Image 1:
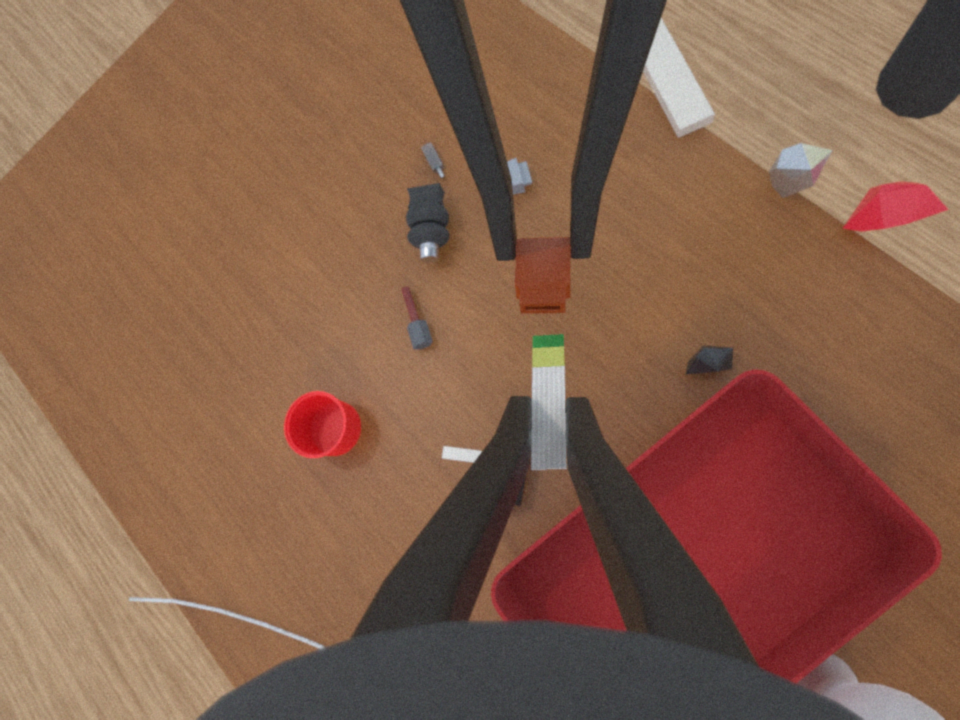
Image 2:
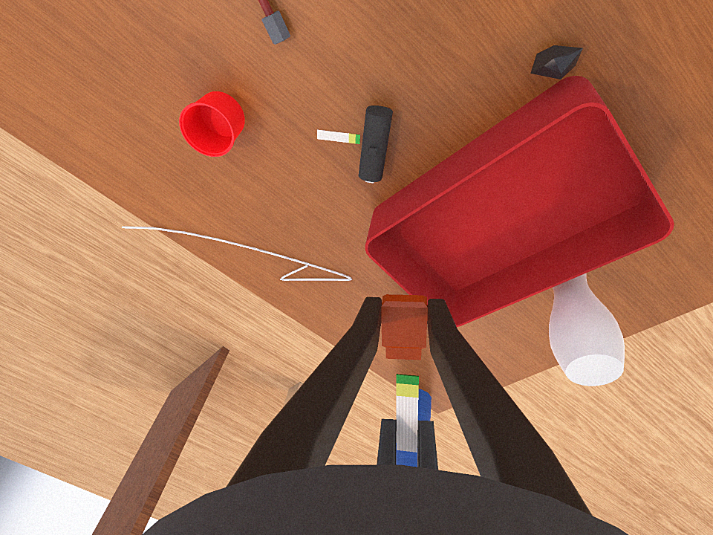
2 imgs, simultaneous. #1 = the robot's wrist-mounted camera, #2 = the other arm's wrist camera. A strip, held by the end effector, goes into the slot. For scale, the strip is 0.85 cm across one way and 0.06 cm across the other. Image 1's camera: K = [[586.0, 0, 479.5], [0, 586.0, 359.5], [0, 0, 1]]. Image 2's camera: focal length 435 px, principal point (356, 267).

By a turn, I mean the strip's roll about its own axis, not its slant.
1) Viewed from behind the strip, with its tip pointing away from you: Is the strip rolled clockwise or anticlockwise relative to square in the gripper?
anticlockwise
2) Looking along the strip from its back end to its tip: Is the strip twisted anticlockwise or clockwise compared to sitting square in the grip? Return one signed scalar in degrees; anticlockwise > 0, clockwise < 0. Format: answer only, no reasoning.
6
